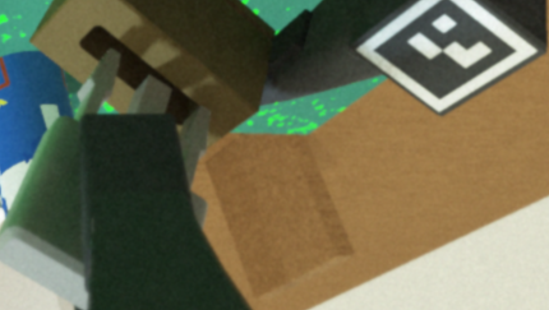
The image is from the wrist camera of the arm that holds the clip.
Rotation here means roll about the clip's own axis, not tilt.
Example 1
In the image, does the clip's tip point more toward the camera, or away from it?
away

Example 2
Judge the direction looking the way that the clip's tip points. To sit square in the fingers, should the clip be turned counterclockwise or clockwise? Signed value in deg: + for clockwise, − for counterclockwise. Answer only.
-27.6

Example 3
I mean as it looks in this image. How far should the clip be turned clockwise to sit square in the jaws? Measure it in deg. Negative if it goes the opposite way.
-27.6

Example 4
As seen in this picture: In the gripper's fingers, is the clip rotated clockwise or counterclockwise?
clockwise

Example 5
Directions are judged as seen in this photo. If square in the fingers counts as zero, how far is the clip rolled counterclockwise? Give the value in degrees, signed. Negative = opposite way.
-27.6
